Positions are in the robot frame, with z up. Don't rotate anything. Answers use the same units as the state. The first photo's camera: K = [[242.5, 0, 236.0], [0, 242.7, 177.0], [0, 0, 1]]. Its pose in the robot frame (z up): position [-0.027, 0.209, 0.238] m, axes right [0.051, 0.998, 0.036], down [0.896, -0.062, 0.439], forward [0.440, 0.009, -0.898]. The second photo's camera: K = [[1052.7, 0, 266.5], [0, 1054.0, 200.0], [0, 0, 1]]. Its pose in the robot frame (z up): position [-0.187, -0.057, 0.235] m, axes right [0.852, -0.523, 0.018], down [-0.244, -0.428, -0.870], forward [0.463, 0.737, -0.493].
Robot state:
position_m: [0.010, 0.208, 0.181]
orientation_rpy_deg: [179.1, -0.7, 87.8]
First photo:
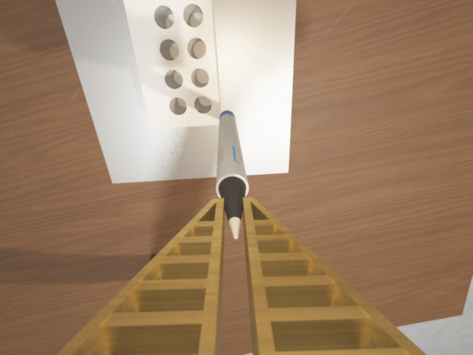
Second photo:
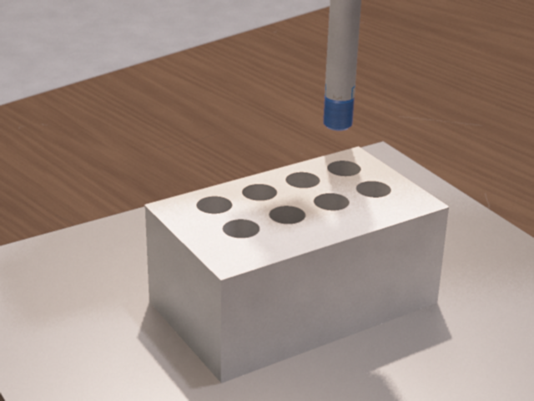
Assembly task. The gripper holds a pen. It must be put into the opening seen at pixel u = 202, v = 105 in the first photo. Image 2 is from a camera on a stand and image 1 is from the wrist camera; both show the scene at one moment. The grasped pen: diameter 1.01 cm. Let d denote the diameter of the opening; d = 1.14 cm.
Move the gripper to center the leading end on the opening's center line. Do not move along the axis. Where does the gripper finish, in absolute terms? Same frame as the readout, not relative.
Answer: [0.002, 0.193, 0.181]
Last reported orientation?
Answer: [179.1, -0.7, 87.8]
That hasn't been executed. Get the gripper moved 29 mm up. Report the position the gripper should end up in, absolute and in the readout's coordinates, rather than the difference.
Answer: [0.010, 0.208, 0.210]
